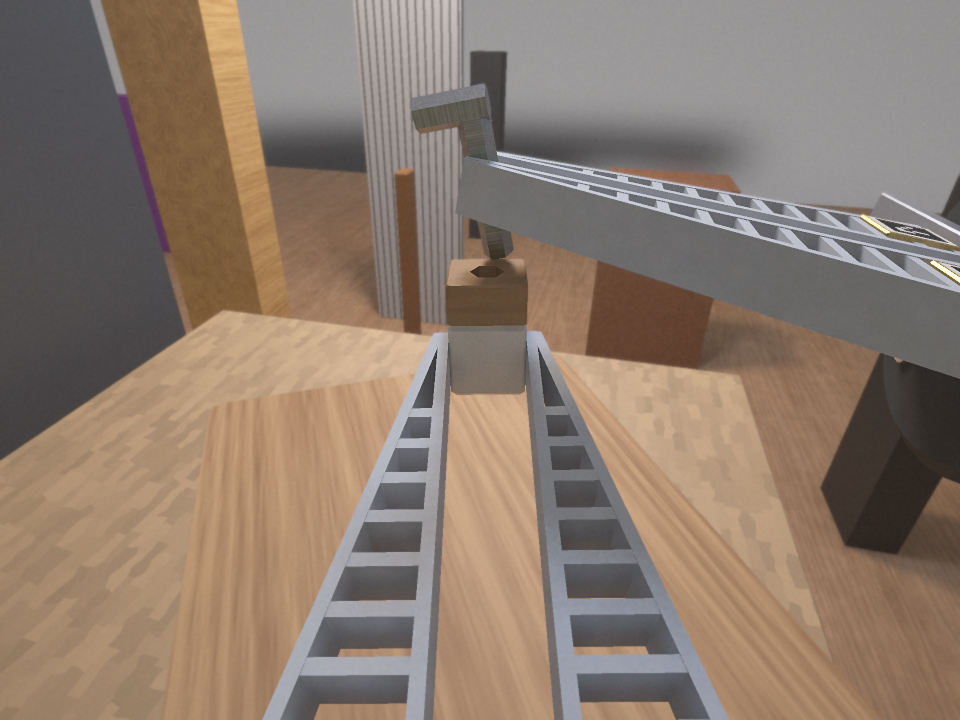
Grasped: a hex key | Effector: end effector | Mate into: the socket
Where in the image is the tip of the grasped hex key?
(499, 253)
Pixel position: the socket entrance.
(487, 271)
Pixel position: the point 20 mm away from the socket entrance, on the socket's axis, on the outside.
(486, 190)
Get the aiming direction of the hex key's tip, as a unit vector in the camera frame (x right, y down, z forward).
[0.19, 0.79, 0.58]
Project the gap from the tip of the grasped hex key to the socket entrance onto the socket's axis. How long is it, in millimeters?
1.6 mm
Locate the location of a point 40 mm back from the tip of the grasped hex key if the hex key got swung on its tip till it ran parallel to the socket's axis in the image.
(499, 82)
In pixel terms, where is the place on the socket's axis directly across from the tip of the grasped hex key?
(487, 265)
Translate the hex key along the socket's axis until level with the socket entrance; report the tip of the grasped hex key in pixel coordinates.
(499, 259)
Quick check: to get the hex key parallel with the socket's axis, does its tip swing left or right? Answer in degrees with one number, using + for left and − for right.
+10
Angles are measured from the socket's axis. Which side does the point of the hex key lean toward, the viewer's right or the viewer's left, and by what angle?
The viewer's right, 10°
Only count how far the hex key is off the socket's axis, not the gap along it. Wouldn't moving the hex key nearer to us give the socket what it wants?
Yes
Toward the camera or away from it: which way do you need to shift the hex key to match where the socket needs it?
Toward
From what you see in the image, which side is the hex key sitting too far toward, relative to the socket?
The right
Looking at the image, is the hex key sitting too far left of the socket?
No
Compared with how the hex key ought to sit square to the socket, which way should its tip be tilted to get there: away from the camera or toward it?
Toward it
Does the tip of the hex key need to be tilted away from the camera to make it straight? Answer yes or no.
no
